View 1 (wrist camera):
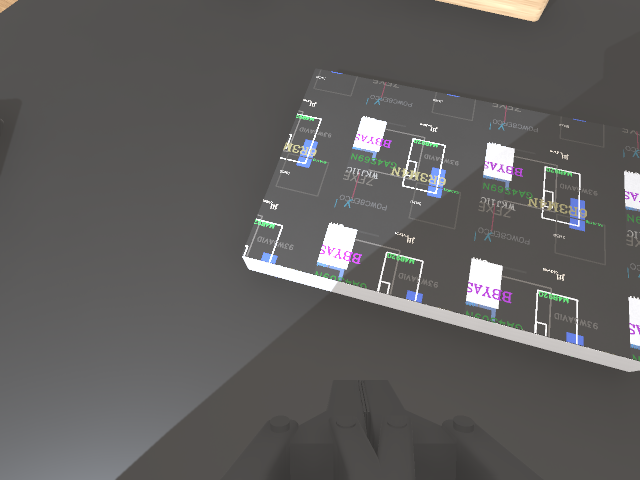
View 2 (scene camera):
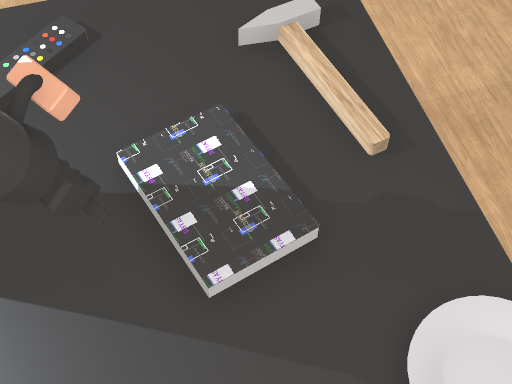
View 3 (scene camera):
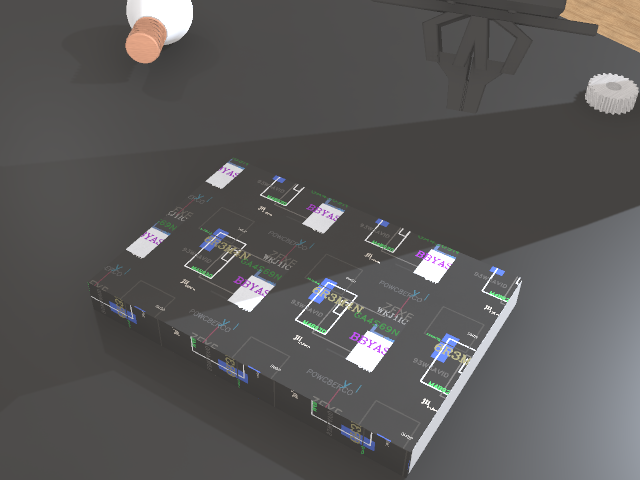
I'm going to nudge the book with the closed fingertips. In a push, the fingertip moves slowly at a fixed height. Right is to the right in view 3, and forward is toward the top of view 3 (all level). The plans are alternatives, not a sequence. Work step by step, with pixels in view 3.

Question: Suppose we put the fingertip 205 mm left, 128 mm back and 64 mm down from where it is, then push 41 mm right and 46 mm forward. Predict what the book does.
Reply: Center of mass: [306, 293]
Path: [78, 347] to [170, 284]
Looking along the push, its line passes 60 mm left of the center of mass.
Pushing on the left turns it clockwise.
Answer: It slides, and turns clockwise by about 20° (seen from above).

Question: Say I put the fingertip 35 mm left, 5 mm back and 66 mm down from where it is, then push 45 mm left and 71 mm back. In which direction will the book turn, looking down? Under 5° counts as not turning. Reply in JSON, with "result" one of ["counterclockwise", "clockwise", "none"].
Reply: Center of mass: [306, 293]
Path: [392, 201] to [321, 281]
Looking along the push, its line passes 1 mm left of the center of mass.
That leaves almost no lever to turn it.
Answer: {"result": "none"}

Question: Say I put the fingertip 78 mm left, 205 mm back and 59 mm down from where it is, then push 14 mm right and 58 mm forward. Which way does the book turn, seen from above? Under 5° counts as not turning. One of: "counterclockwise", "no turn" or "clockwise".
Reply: Center of mass: [306, 293]
Path: [325, 476] to [352, 373]
Looking along the push, its line passes 37 mm right of the center of mass.
Pushing on the right turns it counterclockwise.
Answer: counterclockwise

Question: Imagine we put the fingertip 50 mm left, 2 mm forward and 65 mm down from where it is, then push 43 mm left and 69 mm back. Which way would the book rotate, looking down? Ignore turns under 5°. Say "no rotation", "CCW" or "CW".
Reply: Center of mass: [306, 293]
Path: [369, 192] to [298, 268]
Looking along the push, its line passes 15 mm right of the center of mass.
Pushing on the right turns it counterclockwise.
Answer: CCW

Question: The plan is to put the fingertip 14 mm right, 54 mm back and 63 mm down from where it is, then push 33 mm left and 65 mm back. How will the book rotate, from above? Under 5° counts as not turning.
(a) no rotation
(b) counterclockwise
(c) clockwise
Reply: Center of mass: [306, 293]
Path: [481, 255] to [436, 340]
Looking along the push, its line passes 75 mm left of the center of mass.
Pushing on the left turns it clockwise.
Answer: c

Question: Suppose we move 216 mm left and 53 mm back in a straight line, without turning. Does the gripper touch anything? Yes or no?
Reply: Path of the gripper's tip: [462, 110] to [66, 159]
Height above the table: 74 mm to 74 mm
Nothing is in the way.
Answer: No

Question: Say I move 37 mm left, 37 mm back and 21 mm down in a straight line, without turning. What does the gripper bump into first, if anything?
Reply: Path of the gripper's tip: [462, 110] to [398, 177]
Height above the table: 74 mm to 53 mm
Nothing is in the way.
Answer: Nothing

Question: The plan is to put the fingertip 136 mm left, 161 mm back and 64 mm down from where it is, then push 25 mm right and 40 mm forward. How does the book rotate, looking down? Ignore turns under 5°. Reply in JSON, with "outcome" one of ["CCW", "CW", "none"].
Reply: Center of mass: [306, 293]
Path: [205, 402] to [260, 340]
Looking along the push, its line passes 2 mm left of the center of mass.
That leaves almost no lever to turn it.
Answer: {"outcome": "none"}
